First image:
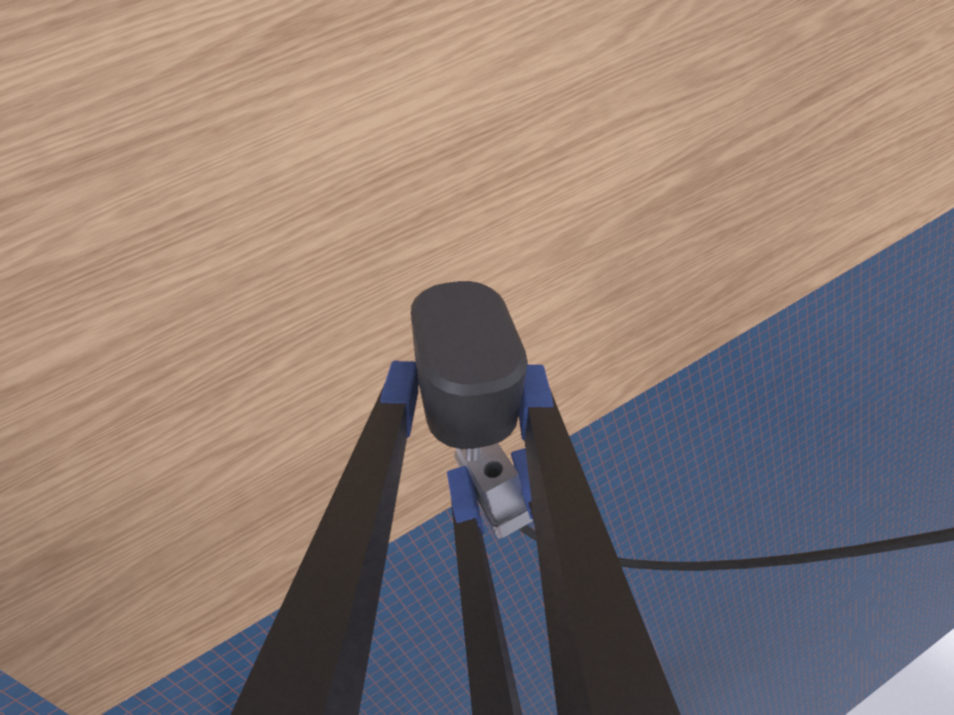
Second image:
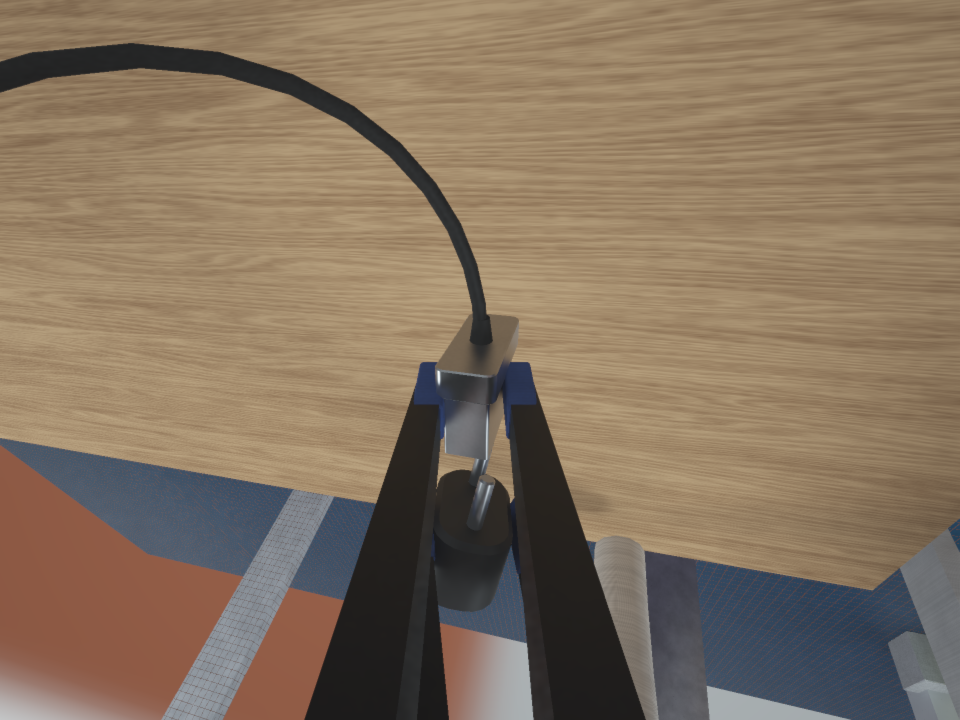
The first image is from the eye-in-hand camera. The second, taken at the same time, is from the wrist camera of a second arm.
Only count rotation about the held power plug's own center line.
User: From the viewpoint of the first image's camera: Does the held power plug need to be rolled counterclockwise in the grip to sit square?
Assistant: No

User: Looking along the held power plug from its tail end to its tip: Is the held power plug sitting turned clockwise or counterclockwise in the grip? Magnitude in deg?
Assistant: 14° counterclockwise

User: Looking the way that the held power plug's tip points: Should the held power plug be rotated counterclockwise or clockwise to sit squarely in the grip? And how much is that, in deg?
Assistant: 14° clockwise

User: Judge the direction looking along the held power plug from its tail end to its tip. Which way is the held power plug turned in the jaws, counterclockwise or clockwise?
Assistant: Counterclockwise
